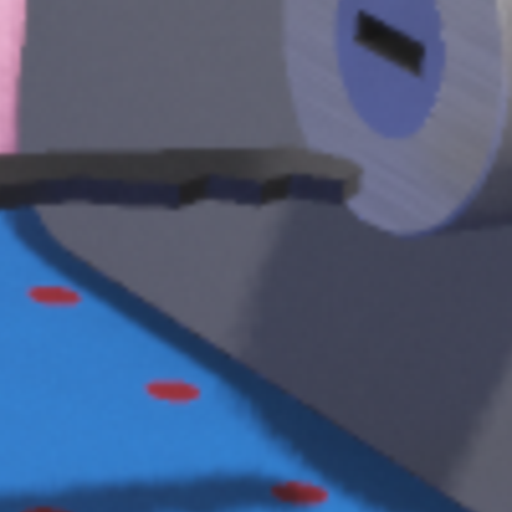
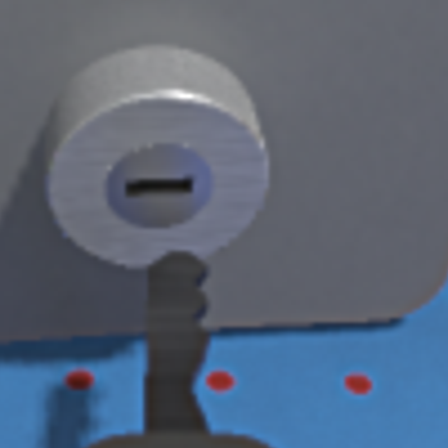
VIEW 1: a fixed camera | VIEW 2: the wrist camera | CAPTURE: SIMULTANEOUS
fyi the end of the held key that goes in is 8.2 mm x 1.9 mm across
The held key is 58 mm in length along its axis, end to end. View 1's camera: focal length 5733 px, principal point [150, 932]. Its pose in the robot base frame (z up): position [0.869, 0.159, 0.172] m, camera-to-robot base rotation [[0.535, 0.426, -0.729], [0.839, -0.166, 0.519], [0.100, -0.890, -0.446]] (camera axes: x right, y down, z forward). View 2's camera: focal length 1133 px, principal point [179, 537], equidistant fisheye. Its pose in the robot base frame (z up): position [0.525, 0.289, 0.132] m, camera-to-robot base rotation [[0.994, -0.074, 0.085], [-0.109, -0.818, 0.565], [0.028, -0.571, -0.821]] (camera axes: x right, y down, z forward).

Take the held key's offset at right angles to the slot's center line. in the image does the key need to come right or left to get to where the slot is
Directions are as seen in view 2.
left

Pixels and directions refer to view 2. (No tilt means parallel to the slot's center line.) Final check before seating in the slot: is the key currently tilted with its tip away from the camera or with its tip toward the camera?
It is tilted with its tip 3° away from the camera.

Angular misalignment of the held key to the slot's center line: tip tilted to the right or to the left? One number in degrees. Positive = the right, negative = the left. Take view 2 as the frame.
6

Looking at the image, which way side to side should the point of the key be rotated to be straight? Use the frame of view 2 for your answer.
Left

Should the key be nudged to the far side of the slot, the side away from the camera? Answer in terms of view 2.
No

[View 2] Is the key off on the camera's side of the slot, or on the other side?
the other side
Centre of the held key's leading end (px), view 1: [353, 175]
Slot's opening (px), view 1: [389, 43]
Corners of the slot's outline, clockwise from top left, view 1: [358, 8], [426, 45], [421, 79], [354, 41]
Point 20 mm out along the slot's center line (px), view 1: [165, 66]
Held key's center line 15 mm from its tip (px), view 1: [175, 179]
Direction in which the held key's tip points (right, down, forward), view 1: [0.89, -0.08, 0.45]
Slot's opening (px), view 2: [159, 186]
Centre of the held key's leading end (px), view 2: [179, 256]
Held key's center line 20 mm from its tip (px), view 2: [179, 360]
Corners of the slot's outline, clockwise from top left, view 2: [124, 180], [193, 177], [193, 193], [125, 196]
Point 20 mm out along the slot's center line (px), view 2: [175, 289]
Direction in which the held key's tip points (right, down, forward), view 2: [0.00, -0.80, 0.60]
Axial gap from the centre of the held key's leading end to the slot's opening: 3.7 mm
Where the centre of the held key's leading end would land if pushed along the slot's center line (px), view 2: [176, 239]
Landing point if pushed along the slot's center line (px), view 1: [393, 170]

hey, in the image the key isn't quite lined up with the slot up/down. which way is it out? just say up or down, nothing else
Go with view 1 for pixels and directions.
down

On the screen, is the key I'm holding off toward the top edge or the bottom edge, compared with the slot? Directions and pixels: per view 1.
bottom
